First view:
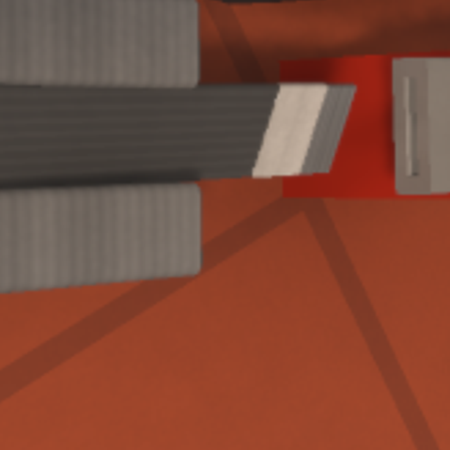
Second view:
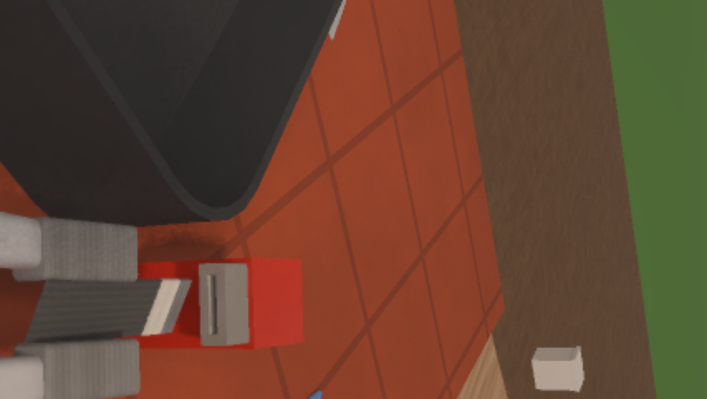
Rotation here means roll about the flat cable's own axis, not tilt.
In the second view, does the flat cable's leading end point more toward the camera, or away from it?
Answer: away
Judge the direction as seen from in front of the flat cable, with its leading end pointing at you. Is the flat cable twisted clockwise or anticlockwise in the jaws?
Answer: anticlockwise
